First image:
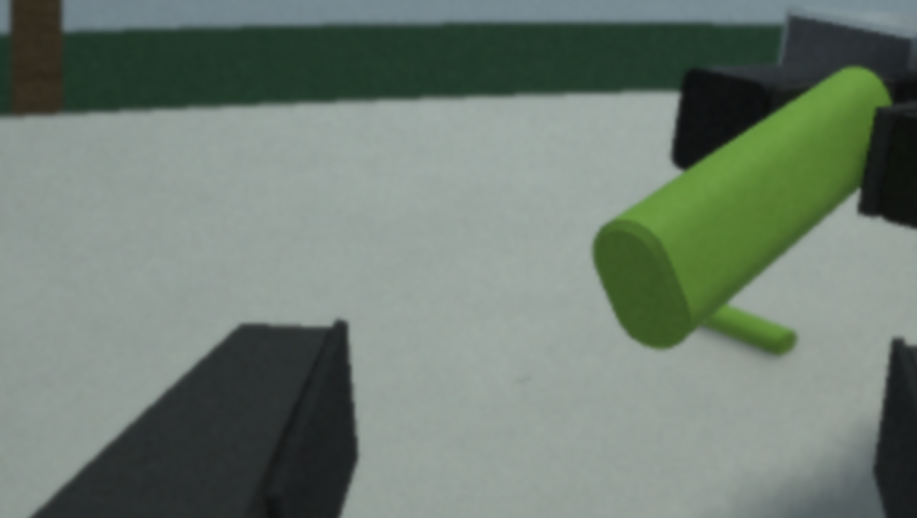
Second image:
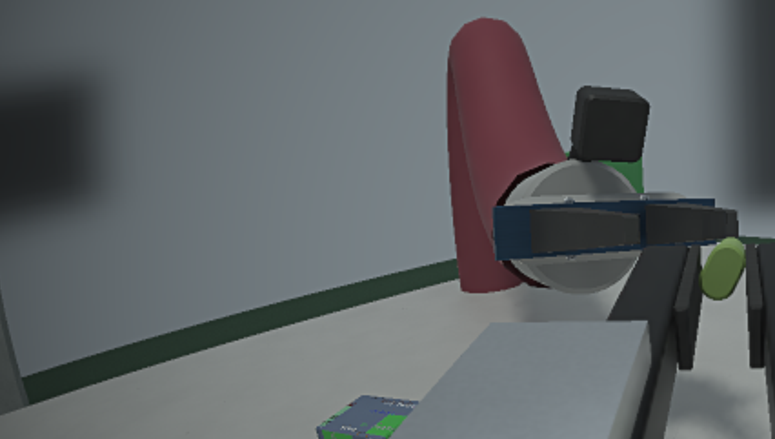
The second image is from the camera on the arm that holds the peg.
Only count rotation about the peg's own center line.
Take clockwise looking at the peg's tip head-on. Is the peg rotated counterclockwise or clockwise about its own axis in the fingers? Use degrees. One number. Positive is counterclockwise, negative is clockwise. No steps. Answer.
28

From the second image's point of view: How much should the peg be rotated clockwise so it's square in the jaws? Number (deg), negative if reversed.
-28

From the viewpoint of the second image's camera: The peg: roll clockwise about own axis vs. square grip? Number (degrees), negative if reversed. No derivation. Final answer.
28

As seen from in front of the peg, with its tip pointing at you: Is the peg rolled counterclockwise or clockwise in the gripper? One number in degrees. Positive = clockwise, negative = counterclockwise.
-28
